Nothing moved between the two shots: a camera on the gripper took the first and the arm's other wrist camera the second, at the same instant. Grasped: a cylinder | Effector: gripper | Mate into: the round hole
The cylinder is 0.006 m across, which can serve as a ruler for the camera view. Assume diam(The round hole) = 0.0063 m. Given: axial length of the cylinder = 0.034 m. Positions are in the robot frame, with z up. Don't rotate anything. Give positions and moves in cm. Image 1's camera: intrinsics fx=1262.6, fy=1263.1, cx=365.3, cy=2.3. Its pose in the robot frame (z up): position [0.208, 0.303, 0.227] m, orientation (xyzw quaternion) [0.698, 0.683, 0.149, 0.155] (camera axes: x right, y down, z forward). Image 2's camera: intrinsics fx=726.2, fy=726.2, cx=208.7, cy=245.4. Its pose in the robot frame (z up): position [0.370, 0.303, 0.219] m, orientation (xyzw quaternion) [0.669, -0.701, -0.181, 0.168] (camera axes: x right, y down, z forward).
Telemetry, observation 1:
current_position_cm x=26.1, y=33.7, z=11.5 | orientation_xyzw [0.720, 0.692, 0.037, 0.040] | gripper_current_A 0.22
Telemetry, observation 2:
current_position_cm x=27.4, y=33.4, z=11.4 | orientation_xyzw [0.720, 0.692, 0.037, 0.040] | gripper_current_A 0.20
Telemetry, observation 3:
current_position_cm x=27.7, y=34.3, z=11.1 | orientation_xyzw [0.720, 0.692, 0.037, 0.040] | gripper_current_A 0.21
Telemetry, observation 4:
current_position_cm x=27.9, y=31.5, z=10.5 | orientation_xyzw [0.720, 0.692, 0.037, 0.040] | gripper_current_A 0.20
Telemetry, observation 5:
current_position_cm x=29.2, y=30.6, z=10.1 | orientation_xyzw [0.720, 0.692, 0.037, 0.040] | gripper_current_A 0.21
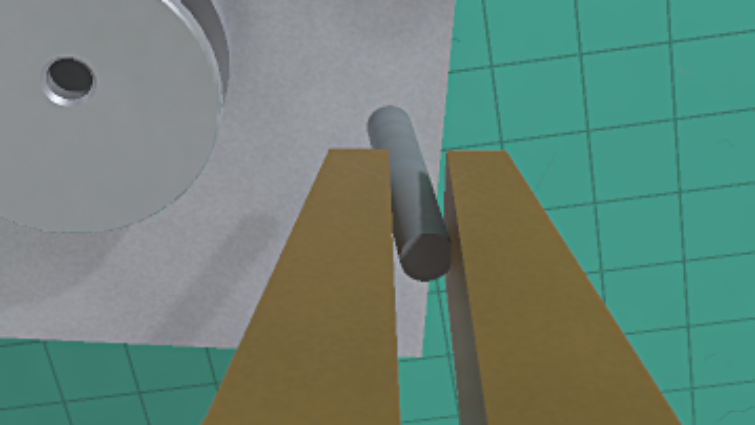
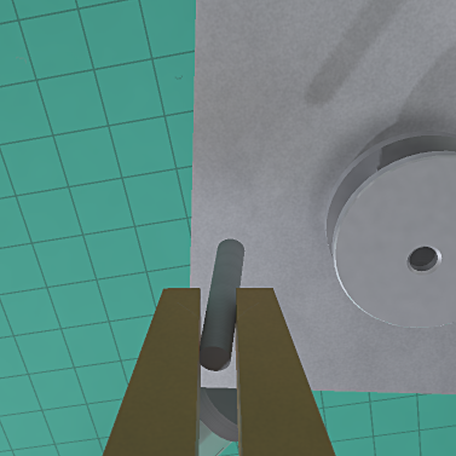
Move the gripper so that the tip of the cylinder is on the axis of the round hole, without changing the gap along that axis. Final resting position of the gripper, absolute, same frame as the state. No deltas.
x=28.6, y=26.3, z=10.1
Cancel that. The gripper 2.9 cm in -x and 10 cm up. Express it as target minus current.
x=-2.9, y=0.0, z=10.0
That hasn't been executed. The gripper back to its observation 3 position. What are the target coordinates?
x=27.7, y=34.3, z=11.1
